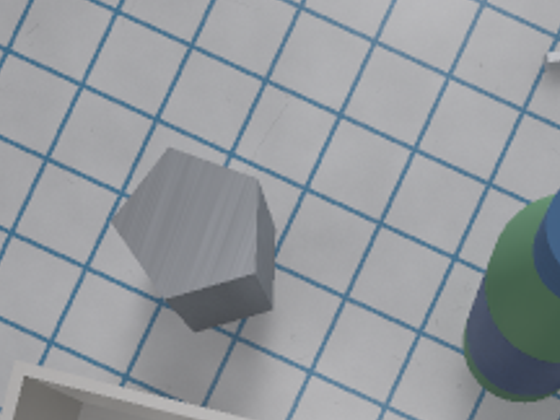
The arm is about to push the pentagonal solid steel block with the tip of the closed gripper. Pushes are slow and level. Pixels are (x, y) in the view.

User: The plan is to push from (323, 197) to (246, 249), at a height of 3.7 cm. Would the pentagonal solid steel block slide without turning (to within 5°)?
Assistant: No
